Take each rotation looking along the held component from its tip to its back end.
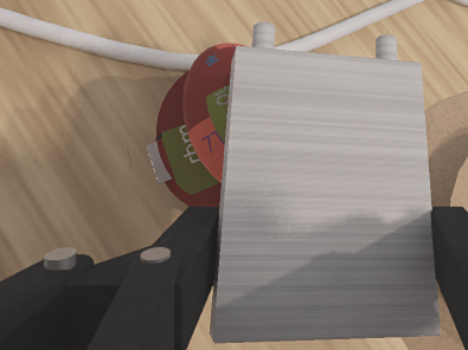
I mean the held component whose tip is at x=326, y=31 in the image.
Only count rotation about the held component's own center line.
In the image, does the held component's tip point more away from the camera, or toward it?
away
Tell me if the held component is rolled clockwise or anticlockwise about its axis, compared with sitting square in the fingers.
anticlockwise
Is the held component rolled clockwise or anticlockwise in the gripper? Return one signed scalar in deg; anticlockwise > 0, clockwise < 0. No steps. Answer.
15
